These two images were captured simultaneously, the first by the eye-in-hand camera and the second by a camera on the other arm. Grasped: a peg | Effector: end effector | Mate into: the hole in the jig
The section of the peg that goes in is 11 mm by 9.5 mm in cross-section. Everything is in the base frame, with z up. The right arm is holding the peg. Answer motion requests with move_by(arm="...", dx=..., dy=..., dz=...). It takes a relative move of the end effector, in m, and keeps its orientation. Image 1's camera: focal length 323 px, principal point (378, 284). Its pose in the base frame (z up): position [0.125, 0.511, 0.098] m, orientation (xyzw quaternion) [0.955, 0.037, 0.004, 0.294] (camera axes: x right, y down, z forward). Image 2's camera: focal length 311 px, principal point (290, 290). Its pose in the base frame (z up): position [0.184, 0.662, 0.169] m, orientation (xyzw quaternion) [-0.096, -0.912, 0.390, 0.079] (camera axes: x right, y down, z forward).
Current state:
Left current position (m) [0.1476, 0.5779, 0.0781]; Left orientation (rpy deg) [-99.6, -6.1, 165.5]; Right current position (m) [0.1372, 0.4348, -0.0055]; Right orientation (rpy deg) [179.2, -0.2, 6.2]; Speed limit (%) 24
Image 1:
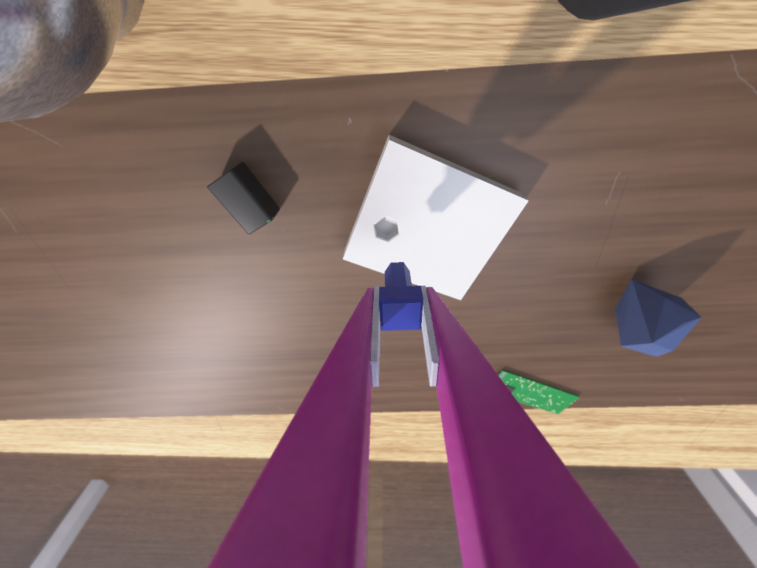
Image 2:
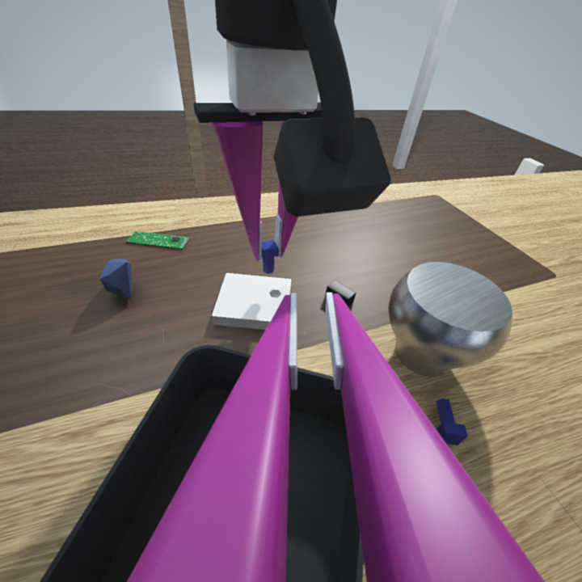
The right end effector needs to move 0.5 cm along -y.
move_by(arm="right", dx=0.0000, dy=-0.0050, dz=0.0000)
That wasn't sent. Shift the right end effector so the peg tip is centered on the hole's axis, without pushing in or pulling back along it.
move_by(arm="right", dx=-0.0051, dy=0.0090, dz=0.0000)
